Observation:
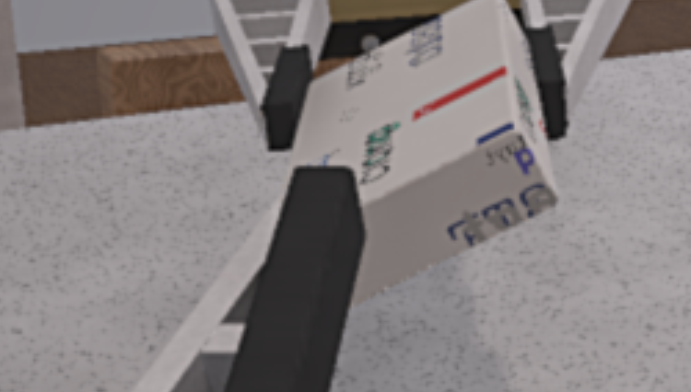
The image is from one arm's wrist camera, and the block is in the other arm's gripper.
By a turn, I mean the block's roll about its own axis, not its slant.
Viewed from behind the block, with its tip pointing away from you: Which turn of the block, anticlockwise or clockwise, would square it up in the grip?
Anticlockwise

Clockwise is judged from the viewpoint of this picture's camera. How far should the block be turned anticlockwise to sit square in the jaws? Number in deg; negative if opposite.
-23.3

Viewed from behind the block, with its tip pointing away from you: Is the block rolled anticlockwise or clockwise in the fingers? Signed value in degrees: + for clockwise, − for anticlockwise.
23.3

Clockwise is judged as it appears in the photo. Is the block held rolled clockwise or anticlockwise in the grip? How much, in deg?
Anticlockwise, 23.3 degrees

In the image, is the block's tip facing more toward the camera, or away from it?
Toward
